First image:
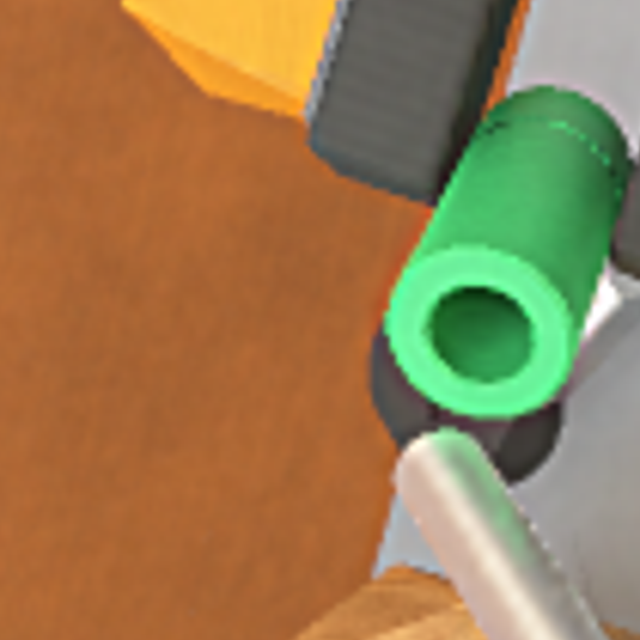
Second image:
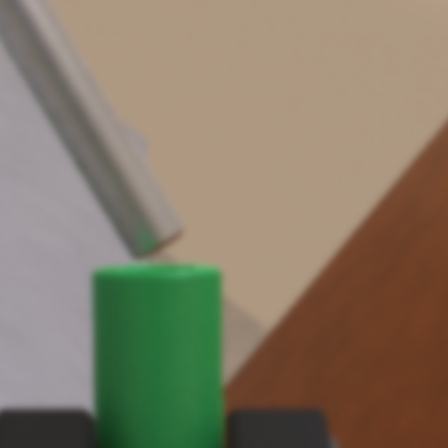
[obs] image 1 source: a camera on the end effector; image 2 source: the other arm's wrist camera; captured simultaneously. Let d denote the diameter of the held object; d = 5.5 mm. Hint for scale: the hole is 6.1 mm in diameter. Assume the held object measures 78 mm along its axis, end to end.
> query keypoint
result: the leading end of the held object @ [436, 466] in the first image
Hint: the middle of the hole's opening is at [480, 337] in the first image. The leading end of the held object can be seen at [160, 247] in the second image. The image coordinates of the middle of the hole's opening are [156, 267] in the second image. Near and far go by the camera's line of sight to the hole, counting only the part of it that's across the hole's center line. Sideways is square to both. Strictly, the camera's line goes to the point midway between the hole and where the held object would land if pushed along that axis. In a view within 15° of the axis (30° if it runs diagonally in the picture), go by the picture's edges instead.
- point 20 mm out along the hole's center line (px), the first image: [409, 506]
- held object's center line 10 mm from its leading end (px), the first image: [496, 560]
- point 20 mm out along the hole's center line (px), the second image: [153, 22]
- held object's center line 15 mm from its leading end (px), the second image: [73, 101]
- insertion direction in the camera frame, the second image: [0.01, 1.00, 0.05]
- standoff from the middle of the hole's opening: 1 mm
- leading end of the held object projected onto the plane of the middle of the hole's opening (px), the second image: [161, 261]
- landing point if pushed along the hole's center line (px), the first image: [440, 456]
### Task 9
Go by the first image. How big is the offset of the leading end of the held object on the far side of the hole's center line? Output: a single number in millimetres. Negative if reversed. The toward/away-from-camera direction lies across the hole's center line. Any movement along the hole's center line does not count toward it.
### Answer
+8
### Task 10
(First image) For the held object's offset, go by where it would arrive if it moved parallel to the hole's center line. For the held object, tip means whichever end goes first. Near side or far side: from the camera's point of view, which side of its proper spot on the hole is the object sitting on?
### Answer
Far side
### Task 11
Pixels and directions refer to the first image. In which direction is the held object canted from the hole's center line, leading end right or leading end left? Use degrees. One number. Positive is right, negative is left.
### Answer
-29.6
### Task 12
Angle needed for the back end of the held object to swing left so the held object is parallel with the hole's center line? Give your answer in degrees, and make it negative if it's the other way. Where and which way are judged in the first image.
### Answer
+29.6
